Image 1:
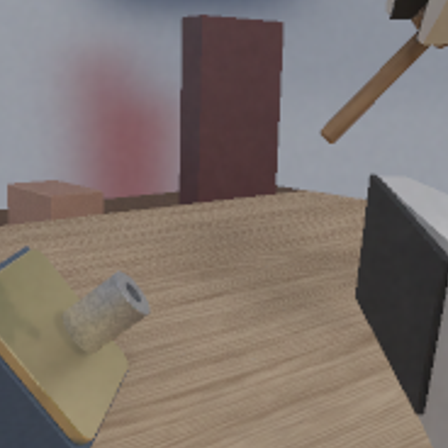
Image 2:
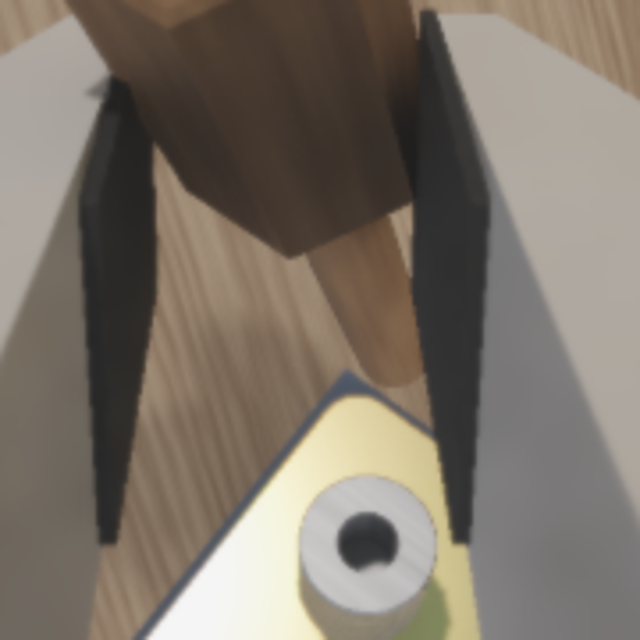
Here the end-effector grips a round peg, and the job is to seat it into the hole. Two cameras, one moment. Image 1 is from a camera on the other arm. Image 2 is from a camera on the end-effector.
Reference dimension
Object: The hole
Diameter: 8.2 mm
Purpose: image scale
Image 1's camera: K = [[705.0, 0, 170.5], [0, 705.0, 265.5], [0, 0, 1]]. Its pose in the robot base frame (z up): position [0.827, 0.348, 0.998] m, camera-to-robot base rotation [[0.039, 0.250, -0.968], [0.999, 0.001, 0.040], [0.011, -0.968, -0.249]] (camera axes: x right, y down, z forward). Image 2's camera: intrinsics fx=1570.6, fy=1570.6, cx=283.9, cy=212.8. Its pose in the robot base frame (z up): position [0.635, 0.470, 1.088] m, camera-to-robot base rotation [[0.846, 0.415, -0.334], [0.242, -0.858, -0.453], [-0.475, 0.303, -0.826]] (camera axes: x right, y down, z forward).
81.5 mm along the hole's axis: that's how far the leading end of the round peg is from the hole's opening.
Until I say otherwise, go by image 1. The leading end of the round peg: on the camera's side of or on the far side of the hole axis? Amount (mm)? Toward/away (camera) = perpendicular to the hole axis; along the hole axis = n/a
0.8 mm to the camera's side

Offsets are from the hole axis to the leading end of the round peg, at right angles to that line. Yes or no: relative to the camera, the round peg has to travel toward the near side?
No

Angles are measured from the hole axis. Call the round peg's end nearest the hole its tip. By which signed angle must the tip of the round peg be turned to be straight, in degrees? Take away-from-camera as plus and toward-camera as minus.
+5°

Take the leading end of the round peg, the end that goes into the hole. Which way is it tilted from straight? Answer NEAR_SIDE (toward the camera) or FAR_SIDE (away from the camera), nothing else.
NEAR_SIDE

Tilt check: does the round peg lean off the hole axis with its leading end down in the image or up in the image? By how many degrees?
9 deg down

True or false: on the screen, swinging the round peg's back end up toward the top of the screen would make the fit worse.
True

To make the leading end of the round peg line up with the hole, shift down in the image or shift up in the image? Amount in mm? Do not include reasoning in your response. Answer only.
3.4 mm down
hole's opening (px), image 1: (133, 292)
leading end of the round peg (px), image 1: (325, 138)
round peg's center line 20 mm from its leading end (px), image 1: (372, 91)
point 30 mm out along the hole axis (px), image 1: (202, 242)
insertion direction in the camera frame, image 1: [-0.78, 0.57, 0.25]
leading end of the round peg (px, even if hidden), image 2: (395, 353)
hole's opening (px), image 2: (367, 542)
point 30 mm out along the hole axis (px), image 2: (380, 482)
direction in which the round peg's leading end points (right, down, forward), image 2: [0.18, 0.36, 0.92]
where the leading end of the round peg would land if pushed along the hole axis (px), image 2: (354, 566)
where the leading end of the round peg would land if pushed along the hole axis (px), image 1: (127, 285)

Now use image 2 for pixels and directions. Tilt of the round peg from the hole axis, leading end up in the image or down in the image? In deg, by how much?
3 deg up

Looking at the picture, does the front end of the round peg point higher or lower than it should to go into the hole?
higher
